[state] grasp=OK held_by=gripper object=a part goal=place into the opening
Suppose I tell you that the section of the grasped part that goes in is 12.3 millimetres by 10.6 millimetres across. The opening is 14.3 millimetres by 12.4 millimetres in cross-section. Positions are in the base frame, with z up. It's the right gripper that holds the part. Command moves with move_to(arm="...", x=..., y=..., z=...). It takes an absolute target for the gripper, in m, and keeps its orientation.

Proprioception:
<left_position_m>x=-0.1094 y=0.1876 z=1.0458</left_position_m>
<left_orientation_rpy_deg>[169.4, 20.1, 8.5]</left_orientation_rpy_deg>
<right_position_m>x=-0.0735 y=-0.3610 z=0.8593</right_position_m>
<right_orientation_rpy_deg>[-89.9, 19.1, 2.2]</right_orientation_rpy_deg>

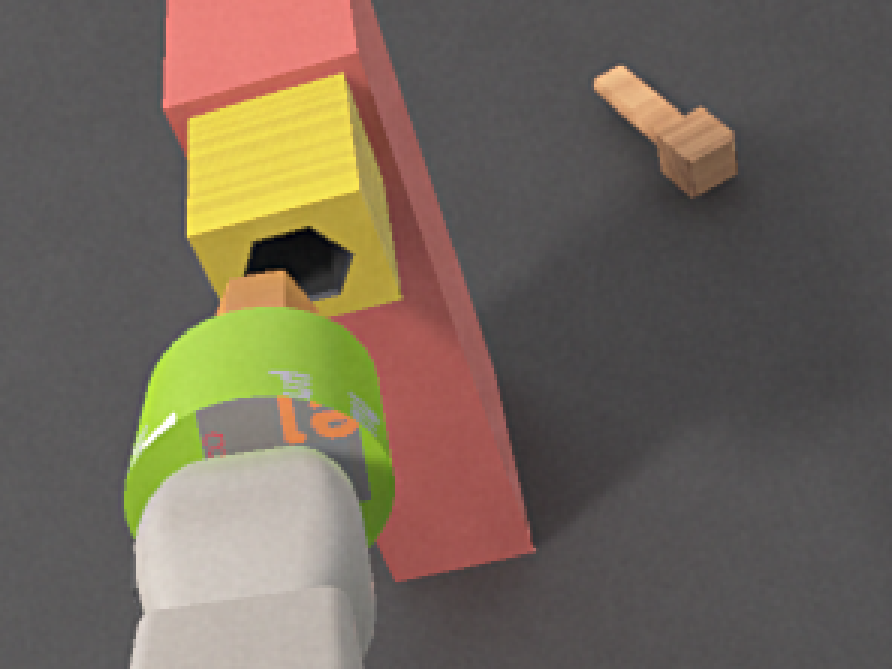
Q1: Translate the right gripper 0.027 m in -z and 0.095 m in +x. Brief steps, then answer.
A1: Now at x=-0.0735 y=-0.3610 z=0.8593
Move by x=0.0950 y=0.0000 z=-0.0270
x: -0.0735 + 0.0950 = 0.0215
y: -0.3610 + 0.0000 = -0.3610
z: 0.8593 - 0.0270 = 0.8323
=> move_to(arm="right", x=0.0215, y=-0.3610, z=0.8323)

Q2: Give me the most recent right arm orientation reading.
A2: [-89.9, 19.1, 2.2]
